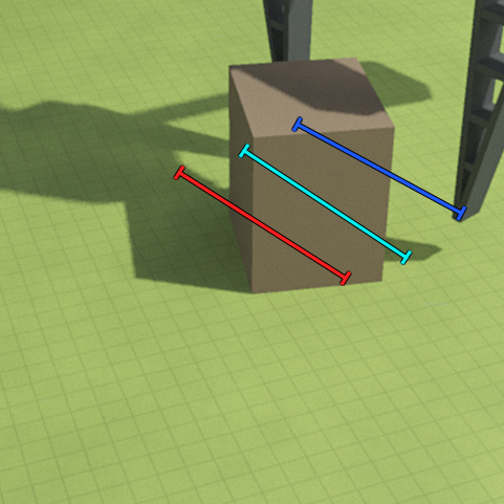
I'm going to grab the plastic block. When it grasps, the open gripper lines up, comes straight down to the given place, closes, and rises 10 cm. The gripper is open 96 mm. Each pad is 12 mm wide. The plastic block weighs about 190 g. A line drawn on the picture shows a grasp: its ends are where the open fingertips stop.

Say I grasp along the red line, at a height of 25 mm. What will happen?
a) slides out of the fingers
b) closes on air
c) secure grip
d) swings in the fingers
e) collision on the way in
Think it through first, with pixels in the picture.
Open fingertips: (179, 172) and (345, 278)
Way in: clear.
The fingers overlap it by 44 mm from their tips.
They meet a corner or a slope.
That's too steep for friction to hold.
Answer: a
